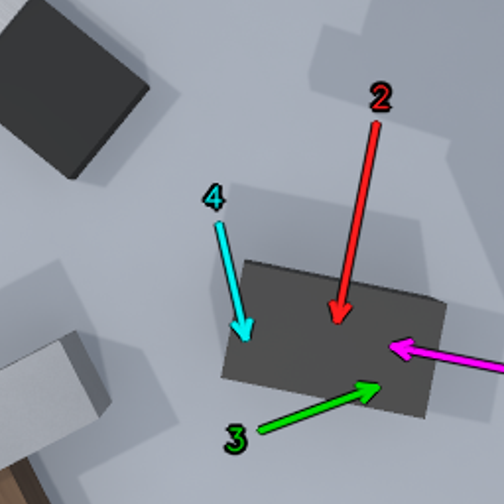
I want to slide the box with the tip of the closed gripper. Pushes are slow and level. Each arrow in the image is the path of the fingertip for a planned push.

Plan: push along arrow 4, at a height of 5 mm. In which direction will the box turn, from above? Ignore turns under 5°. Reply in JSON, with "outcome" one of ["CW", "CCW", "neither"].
{"outcome": "CCW"}
